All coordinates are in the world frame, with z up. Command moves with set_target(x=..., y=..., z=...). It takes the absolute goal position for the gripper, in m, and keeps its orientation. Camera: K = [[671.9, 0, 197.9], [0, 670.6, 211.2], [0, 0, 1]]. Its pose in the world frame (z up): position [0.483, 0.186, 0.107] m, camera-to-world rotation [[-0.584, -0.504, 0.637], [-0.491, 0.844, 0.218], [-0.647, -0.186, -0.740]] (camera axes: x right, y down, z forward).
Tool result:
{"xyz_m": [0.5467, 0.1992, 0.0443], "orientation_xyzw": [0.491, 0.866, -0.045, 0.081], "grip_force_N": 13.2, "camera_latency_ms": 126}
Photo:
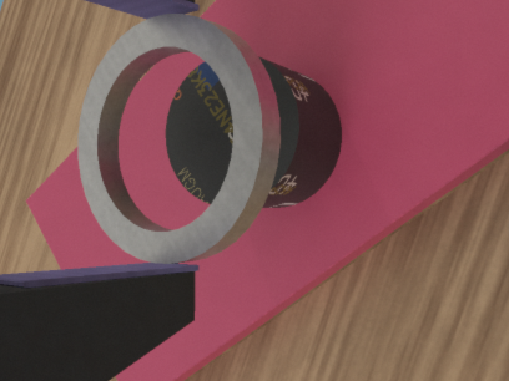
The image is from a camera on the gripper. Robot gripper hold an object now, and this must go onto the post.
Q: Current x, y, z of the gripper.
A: [0.5467, 0.1992, 0.0443]
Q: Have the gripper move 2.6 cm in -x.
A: set_target(x=0.5207, y=0.1992, z=0.0443)
